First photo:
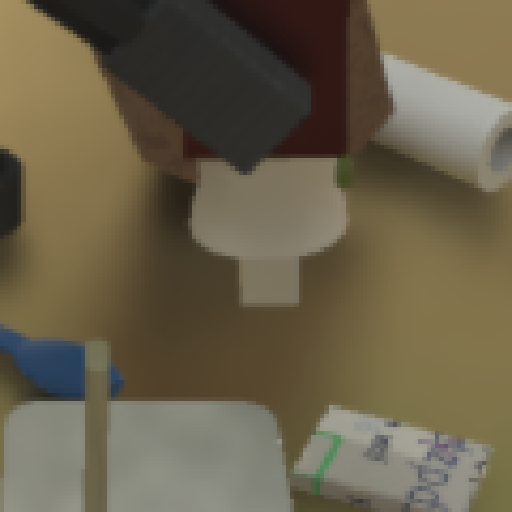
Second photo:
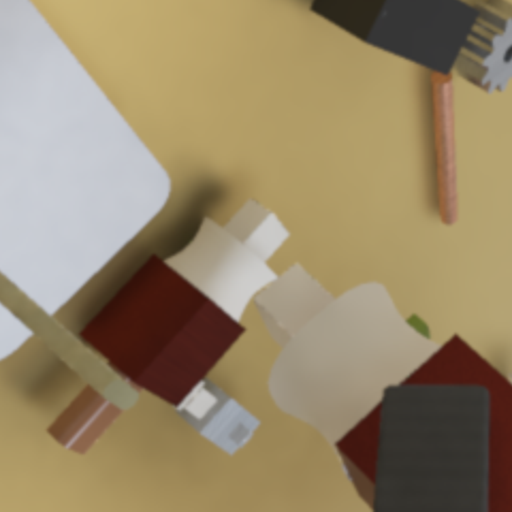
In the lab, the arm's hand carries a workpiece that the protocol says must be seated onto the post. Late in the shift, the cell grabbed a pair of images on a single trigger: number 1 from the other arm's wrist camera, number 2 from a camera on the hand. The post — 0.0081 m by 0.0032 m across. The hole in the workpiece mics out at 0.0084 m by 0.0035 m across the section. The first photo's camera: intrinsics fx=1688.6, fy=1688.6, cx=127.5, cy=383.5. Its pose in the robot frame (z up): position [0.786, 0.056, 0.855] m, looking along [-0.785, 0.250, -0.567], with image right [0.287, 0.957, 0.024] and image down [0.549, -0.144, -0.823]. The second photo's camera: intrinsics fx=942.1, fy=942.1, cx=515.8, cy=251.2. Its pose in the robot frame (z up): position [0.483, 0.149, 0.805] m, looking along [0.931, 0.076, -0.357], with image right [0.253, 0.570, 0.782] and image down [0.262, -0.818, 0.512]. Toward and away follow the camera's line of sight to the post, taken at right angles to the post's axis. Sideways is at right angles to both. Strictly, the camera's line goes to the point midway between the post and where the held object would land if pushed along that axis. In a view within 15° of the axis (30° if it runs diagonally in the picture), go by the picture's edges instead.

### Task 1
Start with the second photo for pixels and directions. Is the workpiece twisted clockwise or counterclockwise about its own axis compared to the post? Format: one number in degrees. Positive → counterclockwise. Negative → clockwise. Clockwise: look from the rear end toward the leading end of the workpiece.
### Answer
-6.3
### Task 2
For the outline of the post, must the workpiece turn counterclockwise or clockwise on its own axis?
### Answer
counterclockwise
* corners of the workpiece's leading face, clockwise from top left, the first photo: [242, 255], [298, 254], [298, 305], [240, 306]
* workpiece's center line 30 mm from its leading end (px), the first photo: [265, 83]
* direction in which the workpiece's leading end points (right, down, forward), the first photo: [0.07, 0.80, 0.60]
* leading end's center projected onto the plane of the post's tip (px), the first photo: [264, 343]
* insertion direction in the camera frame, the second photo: [-0.78, -0.51, 0.36]
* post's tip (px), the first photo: [97, 355]
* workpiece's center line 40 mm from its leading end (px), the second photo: [484, 494]
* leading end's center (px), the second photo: [283, 300]
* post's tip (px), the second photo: [121, 395]
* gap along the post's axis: 10.6 mm
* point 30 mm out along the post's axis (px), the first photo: [100, 163]
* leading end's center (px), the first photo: [269, 279]
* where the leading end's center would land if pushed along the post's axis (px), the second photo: [233, 262]
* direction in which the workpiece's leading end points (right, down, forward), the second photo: [-0.72, -0.60, 0.35]
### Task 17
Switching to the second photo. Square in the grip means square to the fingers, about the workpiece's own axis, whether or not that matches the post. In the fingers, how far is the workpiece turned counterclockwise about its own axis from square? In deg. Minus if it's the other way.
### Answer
0.0
